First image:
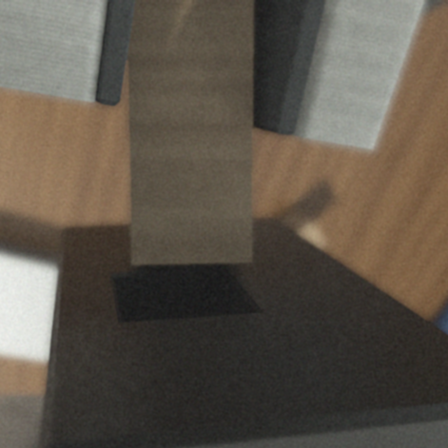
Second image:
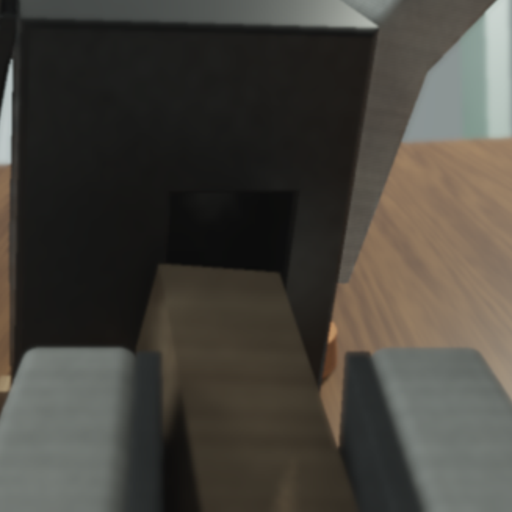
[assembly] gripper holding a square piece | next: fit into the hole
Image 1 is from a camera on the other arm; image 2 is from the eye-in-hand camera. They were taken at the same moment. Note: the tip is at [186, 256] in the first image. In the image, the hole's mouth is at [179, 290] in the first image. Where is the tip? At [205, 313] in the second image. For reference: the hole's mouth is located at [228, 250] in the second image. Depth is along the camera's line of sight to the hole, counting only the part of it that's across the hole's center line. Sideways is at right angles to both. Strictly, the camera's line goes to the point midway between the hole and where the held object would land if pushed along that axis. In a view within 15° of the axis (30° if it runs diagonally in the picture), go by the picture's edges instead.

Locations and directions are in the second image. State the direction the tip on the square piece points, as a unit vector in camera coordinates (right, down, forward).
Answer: [-0.13, -0.52, 0.84]
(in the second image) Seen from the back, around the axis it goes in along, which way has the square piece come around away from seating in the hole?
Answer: Clockwise
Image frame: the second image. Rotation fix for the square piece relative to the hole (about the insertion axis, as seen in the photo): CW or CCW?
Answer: CCW
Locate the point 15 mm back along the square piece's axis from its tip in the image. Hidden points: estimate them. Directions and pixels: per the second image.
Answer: [241, 475]
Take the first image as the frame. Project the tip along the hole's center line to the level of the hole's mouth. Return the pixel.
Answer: [186, 268]
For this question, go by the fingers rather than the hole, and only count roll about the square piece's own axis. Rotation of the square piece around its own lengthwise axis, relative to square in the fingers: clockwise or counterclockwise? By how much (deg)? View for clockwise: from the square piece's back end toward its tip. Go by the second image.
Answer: clockwise, 12.8°
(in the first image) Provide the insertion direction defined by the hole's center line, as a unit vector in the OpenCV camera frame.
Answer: [0.01, 0.95, 0.31]
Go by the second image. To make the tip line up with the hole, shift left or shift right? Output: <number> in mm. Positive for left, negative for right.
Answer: -3.7
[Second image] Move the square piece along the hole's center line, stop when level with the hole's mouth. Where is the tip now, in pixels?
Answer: [202, 305]
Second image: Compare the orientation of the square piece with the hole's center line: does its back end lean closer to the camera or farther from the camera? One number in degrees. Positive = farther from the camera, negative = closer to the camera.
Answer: 9.8
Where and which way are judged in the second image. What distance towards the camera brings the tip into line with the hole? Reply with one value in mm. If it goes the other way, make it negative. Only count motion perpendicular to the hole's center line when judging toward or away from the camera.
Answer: 4.1
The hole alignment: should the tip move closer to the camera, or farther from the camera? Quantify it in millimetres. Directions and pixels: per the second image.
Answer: closer, 4.1 mm
